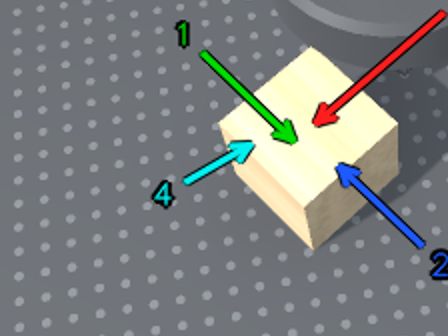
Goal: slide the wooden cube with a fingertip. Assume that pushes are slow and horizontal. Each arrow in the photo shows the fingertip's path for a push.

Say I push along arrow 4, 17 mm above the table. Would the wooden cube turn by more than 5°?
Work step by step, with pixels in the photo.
The push goes from (186, 181) to (249, 145).
In the photo, it goes mostly right.
The center of mass is at (312, 149). Projected to the push's height, it's at (313, 153).
The push's line passes above the center of mass.
Pushing right, above the center of mass, turns it clockwise.
Answer: Yes
